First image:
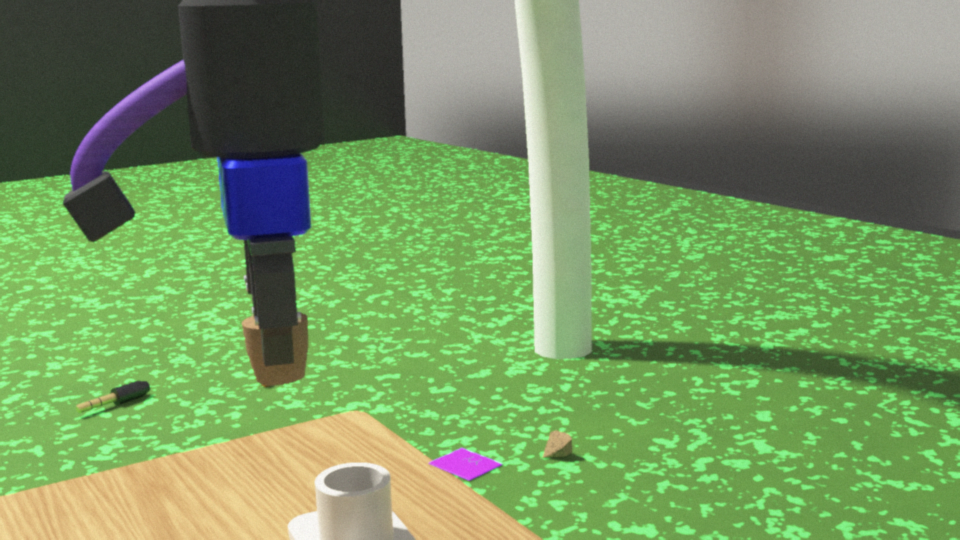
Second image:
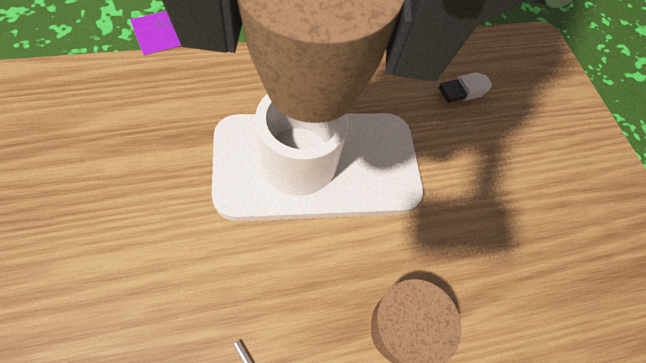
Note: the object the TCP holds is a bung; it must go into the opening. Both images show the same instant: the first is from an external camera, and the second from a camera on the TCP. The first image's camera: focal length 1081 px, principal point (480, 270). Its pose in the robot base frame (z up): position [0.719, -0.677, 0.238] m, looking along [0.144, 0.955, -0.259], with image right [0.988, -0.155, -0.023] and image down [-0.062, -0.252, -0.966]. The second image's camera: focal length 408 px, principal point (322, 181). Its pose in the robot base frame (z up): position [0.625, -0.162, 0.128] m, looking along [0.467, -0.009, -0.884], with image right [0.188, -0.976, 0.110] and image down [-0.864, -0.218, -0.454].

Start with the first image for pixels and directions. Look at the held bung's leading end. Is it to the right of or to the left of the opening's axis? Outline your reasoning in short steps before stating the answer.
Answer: Lower end at (280, 377), opening at (352, 478)
Gap along the axis ≈ 61.7 mm
Pushed straight in, it lands at (289, 489)
Its miss has a component of 64.4 px left
Scale that way ≈ 1.94 px/mm
Offset = 64.4 / 1.94 = 33.2 mm
=> Left
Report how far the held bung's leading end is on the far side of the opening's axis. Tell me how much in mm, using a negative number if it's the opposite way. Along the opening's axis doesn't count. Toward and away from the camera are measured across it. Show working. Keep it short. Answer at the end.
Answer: The first image: lower end at (280, 377), opening at (352, 478)
The second image: lower end at (313, 83), opening at (302, 118)
Let g be the gap along the axis, d the offset away from the first image's camera, and s the offset to the right in the first image
s ≈ -33.3 mm
In the first image it looks 52.8 mm out along the axis: 0.9 g + 0.43 d + 0.01 s = 52.8
In the second image it looks 1.8 mm across the axis (right is positive): -0.99 d + 0.11 s = 1.8
Solving: g = 61.7 mm, d = -5.5 mm
=> -5.5
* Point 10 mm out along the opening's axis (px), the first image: (351, 461)
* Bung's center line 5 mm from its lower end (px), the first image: (279, 368)
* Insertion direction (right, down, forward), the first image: [0.02, 0.97, 0.26]
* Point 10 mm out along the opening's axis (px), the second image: (304, 103)
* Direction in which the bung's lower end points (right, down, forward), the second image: [-0.07, 0.44, 0.90]
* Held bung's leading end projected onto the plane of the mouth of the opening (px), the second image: (299, 189)
